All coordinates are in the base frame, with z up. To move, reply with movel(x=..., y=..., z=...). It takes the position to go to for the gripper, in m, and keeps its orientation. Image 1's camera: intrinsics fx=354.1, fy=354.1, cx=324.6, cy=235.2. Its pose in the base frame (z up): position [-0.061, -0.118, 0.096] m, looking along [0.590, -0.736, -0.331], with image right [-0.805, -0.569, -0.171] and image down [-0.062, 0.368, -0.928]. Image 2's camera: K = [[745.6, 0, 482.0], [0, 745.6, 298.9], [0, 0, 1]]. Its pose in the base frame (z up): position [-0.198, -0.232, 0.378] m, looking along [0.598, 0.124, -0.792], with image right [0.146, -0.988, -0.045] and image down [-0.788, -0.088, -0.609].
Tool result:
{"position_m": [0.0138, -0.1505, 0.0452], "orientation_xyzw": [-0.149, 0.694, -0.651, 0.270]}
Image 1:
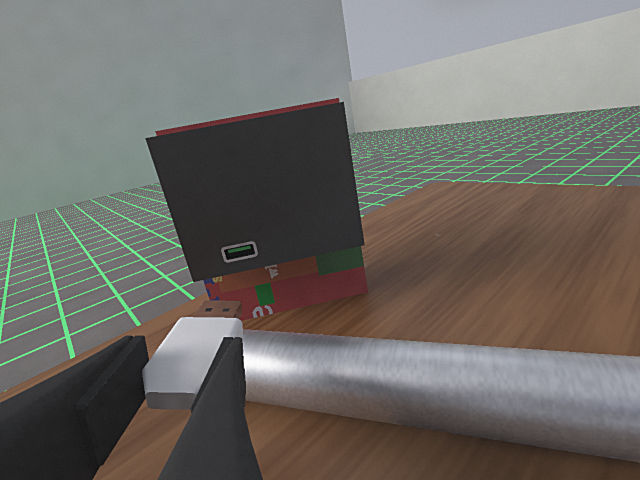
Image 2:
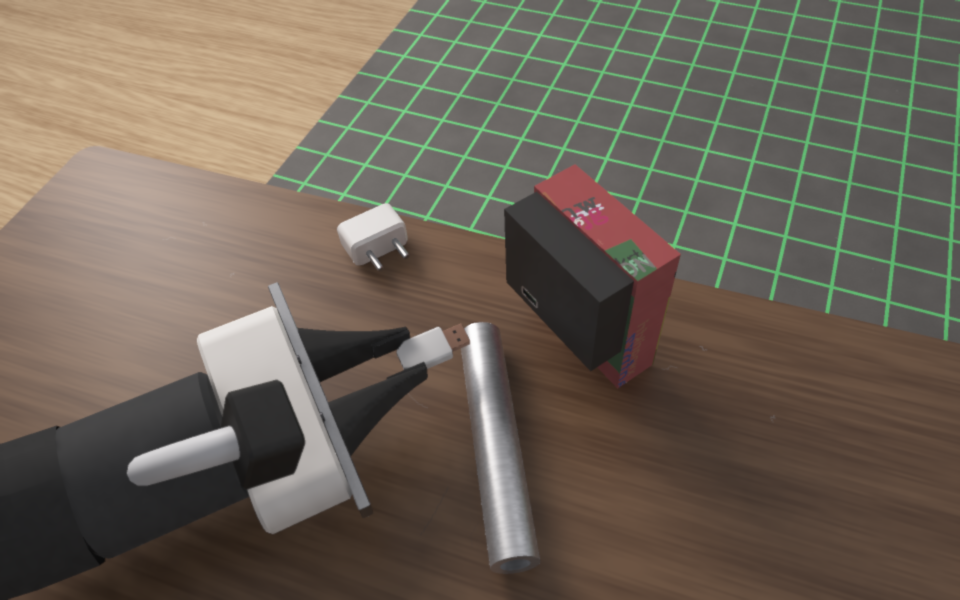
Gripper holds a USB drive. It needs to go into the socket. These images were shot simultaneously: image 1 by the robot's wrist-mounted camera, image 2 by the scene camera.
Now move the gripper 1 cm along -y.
movel(x=0.0138, y=-0.1605, z=0.0452)
